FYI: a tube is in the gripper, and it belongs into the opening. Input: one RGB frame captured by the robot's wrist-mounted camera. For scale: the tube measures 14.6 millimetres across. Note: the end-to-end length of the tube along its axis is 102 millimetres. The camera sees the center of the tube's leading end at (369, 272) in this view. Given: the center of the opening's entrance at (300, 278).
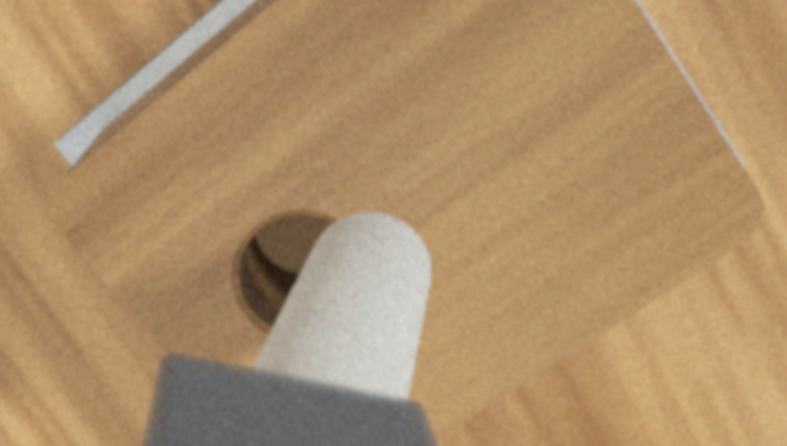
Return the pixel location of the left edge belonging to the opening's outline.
(238, 275)
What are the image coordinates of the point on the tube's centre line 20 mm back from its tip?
(349, 330)
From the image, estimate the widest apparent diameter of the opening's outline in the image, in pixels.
126 px
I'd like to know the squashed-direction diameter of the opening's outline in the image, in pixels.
119 px
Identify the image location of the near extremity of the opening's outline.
(303, 216)
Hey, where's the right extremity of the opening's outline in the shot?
(364, 280)
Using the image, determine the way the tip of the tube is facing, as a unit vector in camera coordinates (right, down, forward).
[0.20, -0.42, 0.89]
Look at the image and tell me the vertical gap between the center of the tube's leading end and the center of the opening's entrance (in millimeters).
11.5 mm
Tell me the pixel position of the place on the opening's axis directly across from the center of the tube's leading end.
(296, 310)
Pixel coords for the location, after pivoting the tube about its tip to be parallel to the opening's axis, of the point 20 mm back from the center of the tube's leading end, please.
(370, 335)
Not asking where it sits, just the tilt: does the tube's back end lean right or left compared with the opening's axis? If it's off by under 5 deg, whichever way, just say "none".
left
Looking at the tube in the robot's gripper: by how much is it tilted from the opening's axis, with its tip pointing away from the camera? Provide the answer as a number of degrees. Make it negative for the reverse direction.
1
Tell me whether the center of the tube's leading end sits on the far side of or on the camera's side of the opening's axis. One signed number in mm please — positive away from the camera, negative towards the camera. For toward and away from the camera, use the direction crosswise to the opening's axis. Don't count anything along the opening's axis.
-5.3
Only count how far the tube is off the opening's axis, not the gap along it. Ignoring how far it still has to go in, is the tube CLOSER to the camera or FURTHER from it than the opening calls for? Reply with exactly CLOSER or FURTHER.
CLOSER
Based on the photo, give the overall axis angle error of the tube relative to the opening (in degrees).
7 deg
